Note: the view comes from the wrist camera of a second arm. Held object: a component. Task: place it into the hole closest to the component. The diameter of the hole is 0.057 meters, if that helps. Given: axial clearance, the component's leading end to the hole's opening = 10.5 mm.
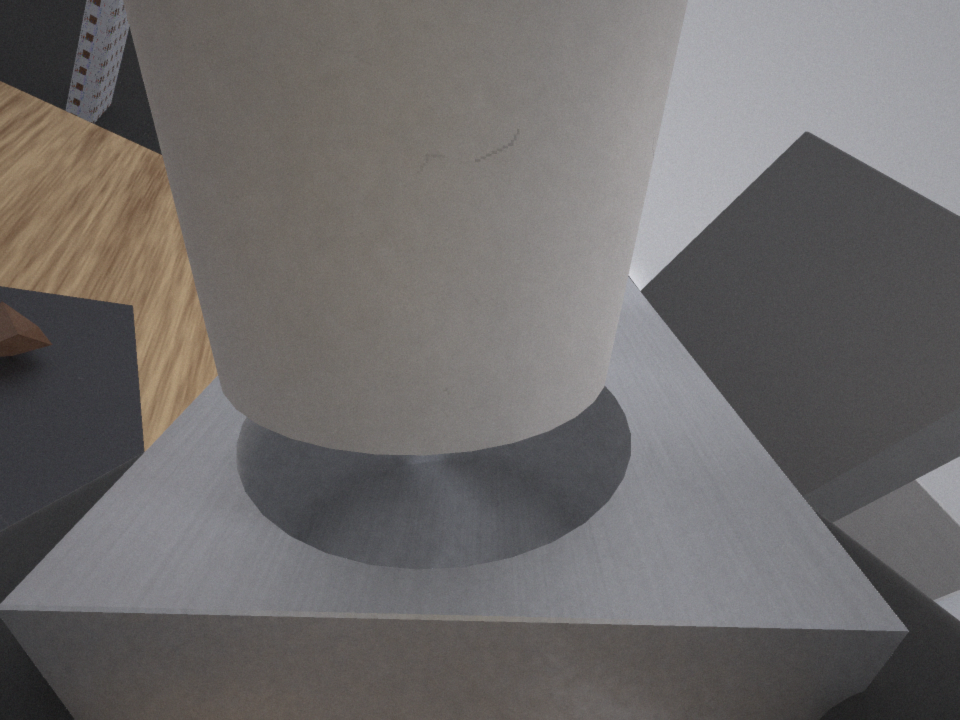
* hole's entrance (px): (439, 409)
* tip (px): (421, 345)
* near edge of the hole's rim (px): (448, 568)
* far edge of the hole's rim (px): (435, 330)
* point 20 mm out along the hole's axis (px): (437, 285)
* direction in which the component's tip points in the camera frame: [-0.04, 0.90, 0.42]
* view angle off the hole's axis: 55.4 degrees
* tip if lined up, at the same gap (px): (438, 348)
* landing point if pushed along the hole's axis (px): (424, 406)
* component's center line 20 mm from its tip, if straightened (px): (416, 202)
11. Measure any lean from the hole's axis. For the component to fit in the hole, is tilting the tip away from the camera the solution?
Yes
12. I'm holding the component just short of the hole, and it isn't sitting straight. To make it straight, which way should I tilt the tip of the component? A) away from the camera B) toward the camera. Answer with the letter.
A
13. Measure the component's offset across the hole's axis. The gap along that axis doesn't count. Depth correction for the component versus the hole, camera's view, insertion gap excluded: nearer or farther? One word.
nearer
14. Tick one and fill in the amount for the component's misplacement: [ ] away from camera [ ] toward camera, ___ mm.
Away from camera, 1 mm
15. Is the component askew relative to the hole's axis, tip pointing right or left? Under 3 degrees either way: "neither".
neither
